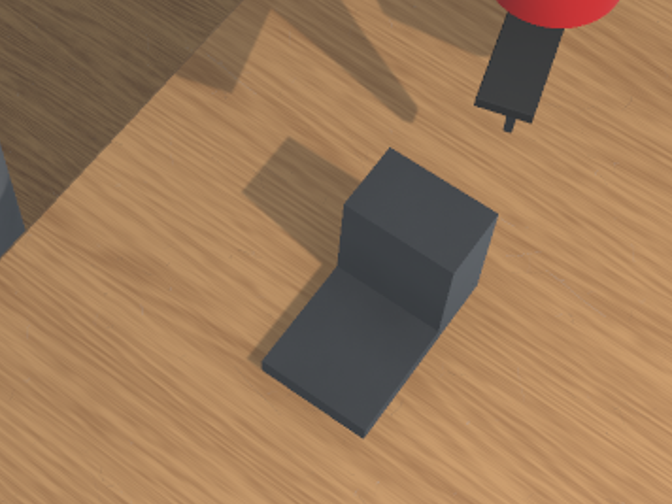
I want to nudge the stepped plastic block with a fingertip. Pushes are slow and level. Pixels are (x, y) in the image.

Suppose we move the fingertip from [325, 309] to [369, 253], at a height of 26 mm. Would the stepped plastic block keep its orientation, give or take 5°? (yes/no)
no
